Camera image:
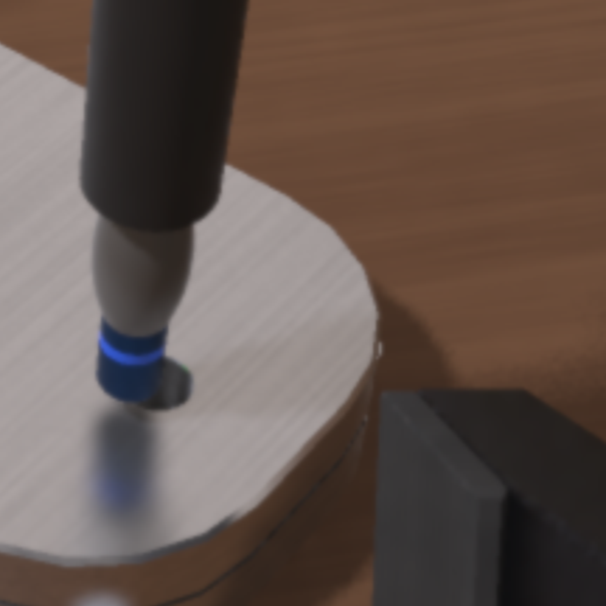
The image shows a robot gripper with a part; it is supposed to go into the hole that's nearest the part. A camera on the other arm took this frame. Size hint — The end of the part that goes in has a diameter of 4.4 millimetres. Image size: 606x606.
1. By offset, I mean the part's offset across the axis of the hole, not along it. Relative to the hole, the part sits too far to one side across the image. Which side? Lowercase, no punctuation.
left
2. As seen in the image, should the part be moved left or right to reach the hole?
Right
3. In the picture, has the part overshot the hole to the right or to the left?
It has overshot to the left.
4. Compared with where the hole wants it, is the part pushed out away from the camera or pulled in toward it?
Pulled in
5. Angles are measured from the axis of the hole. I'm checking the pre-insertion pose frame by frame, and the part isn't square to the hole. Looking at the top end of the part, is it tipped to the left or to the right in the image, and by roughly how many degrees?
To the right, about 2°
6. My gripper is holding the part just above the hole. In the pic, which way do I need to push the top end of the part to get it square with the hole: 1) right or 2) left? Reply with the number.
2
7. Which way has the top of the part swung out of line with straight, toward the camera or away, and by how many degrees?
Toward the camera, 2°
